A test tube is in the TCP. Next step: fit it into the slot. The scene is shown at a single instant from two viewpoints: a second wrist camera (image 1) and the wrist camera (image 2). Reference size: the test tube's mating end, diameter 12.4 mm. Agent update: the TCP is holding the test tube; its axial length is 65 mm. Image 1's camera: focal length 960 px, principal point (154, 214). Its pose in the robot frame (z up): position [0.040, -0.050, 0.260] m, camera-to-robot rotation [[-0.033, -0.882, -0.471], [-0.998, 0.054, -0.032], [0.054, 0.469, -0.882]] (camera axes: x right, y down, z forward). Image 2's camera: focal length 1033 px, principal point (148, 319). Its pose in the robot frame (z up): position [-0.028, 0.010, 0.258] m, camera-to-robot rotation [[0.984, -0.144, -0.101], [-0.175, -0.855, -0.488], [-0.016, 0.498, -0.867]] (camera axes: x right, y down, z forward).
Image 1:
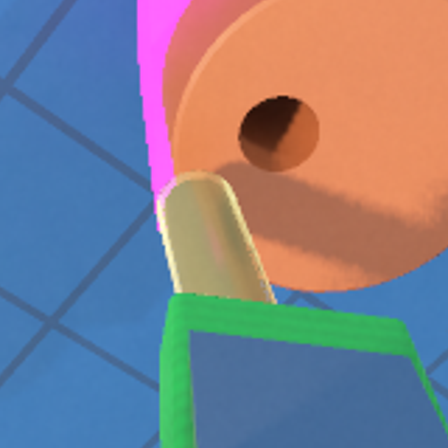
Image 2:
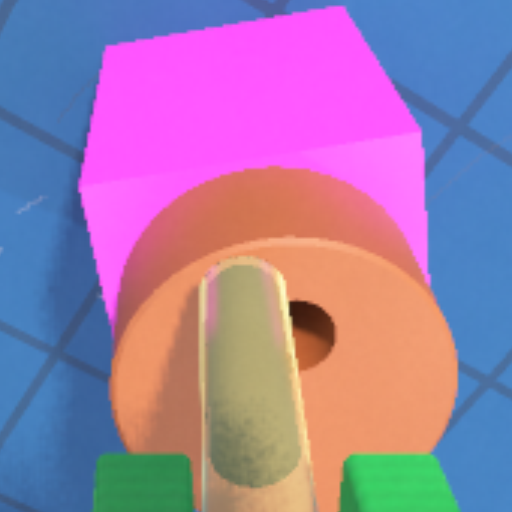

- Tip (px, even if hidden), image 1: (194, 202)
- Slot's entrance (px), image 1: (279, 134)
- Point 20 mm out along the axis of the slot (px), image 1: (302, 190)
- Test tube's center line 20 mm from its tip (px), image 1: (216, 272)
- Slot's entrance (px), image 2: (294, 337)
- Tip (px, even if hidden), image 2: (242, 289)
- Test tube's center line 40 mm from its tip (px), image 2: (257, 478)
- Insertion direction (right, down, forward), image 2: [0.02, -0.50, 0.87]
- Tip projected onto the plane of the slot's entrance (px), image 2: (238, 262)
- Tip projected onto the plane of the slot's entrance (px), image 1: (190, 178)
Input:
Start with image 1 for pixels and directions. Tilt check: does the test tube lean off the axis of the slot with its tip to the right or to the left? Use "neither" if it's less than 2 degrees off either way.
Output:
Left
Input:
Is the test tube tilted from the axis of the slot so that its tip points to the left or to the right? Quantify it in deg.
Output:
Left, 3 degrees
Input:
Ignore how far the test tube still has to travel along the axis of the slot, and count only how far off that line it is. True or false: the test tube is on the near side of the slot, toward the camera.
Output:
False
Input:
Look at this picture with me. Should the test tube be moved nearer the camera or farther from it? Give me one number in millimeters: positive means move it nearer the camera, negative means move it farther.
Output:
+2.7 mm
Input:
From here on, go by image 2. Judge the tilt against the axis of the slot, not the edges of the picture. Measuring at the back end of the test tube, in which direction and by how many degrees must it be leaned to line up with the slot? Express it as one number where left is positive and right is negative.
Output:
-2°
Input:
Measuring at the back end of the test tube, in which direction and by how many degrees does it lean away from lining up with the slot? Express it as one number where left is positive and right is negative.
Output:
+2°
